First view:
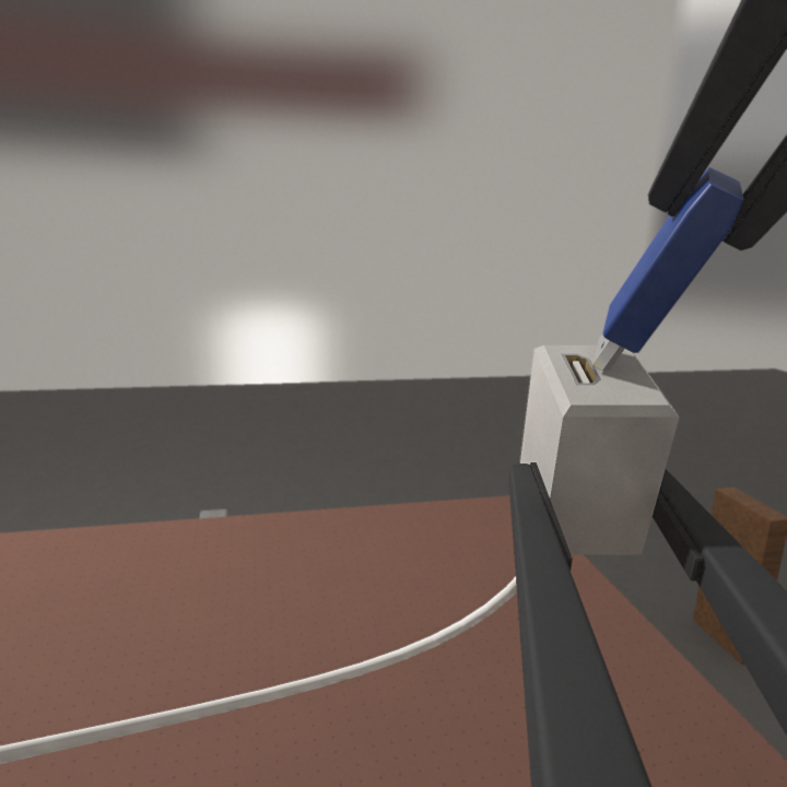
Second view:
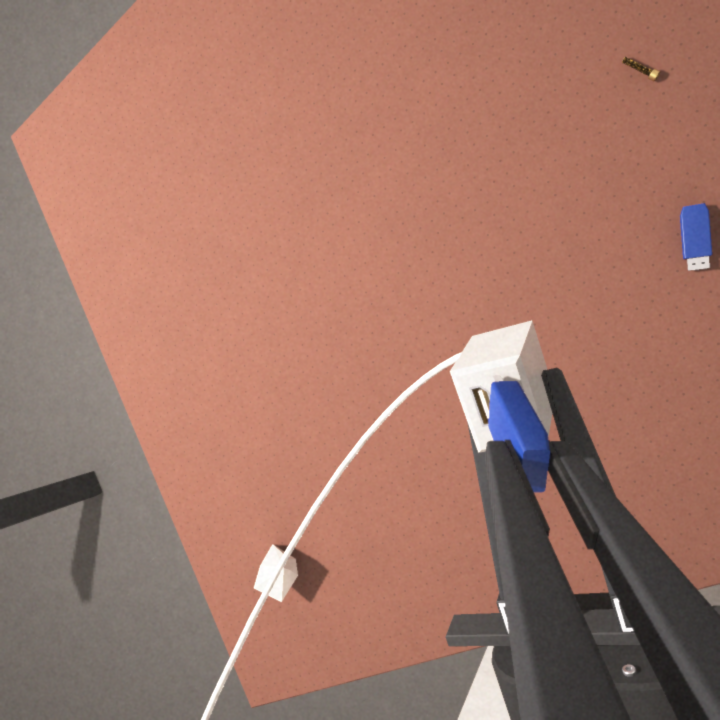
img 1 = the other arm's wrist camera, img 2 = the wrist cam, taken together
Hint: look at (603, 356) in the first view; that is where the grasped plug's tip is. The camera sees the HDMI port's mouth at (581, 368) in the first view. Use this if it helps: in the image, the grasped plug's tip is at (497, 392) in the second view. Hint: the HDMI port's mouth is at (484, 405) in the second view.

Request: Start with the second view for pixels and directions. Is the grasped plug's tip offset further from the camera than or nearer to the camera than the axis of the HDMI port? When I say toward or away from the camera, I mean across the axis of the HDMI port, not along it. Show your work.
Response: The second view: tip at (497, 392), HDMI port at (484, 405)
The first view: tip at (603, 356), HDMI port at (581, 368)
Let g be the gap along the axis, d the offset away from the second view's camera, and s the offset to the right in the second view
s ≈ 2.5 mm
In the second view it looks -6.1 mm out along the axis: 0.45 g + 0.9 d - 0.01 s = -6.1
In the first view it looks 3.8 mm out along the axis: 0.89 g - 0.43 d - 0.15 s = 3.8
Solving: g = 1.2 mm, d = -7.3 mm
Final answer: Nearer

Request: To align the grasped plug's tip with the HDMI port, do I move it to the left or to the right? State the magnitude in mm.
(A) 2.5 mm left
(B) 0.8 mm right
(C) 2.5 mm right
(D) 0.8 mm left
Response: A

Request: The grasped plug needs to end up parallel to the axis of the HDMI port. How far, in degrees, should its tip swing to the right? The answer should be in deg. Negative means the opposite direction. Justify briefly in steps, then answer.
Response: Tip at (497, 392)
30 mm back along its center line: (518, 437)
If it were straight, that would be at (482, 430)
The difference has a component of 36.3 px to the right
At about 3.35 px/mm, that's 36.3 / 3.35 = 10.8 mm
Its back end leans asin(10.8 / 30) = 21° that way, so its tip points to the left
Final answer: 21

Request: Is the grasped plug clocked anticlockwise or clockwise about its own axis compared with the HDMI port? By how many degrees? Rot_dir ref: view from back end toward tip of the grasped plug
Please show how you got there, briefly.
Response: Across its tip, its midline runs from (490, 392) to (503, 392)
Matched to the HDMI port, that would run from (491, 394) to (503, 390)
So it's rolled about 21° clockwise
Final answer: 21 deg clockwise
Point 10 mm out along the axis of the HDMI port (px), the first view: (587, 332)
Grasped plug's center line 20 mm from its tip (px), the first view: (648, 292)
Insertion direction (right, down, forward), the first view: [0.00, 0.86, 0.51]
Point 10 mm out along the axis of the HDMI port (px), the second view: (479, 417)
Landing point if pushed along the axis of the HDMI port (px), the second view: (497, 391)
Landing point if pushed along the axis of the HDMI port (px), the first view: (602, 360)

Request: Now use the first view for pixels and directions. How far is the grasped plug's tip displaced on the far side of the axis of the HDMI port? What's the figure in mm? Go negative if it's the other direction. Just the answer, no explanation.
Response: 6.2

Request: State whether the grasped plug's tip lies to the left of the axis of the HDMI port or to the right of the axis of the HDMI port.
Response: Right

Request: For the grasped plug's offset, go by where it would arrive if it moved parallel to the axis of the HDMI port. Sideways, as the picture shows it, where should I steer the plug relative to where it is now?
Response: Further left
